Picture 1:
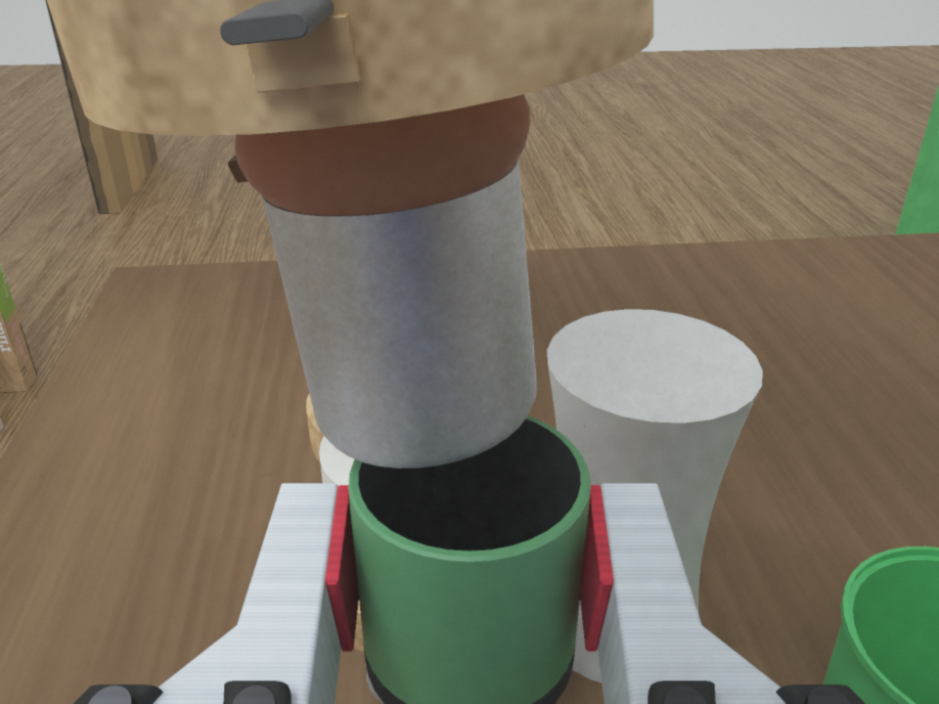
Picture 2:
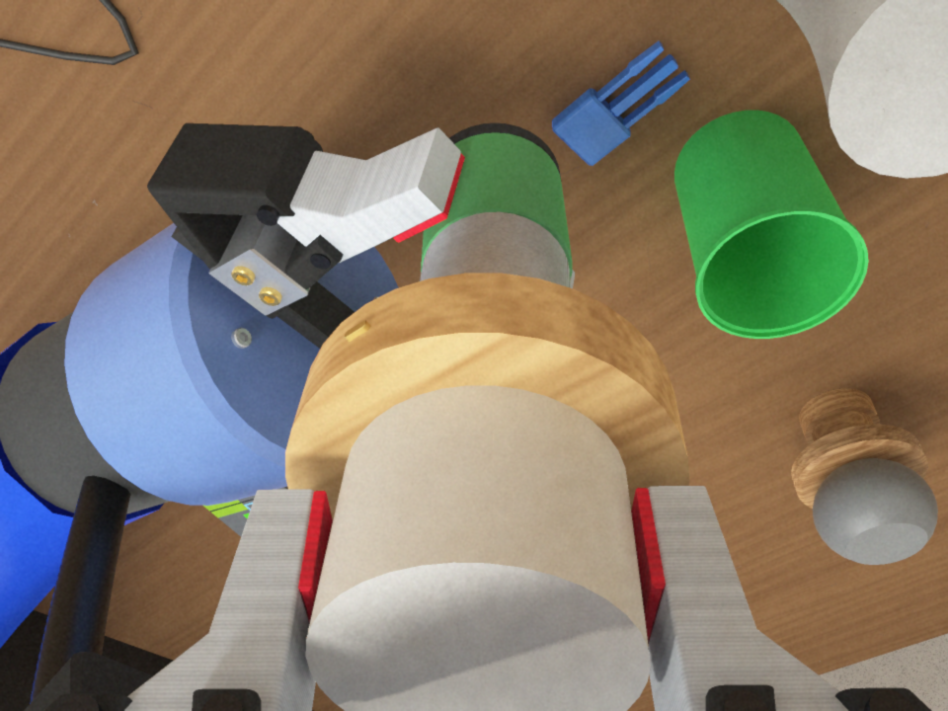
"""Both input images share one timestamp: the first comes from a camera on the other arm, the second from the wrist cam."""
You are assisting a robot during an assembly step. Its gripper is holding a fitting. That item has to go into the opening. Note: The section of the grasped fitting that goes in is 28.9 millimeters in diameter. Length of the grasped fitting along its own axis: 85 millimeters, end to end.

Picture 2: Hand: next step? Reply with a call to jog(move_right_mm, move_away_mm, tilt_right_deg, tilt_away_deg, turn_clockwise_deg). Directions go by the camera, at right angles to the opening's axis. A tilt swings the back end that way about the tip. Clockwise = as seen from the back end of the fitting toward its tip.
jog(0.2, 6.7, 3, 6, 0)
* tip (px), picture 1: (427, 403)
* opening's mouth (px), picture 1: (469, 471)
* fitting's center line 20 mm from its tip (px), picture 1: (405, 263)
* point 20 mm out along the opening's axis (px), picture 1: (469, 340)
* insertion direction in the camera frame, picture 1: [0.00, 0.86, 0.51]
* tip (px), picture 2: (495, 273)
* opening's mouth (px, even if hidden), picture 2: (496, 273)
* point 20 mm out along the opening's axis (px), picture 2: (498, 339)
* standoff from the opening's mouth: 8 mm
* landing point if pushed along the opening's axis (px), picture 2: (494, 247)
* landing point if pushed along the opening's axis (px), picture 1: (429, 453)
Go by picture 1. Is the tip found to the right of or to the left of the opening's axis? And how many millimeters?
5 mm left
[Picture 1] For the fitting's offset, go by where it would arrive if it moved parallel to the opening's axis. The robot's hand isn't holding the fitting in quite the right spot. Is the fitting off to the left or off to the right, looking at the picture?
It's off to the left.
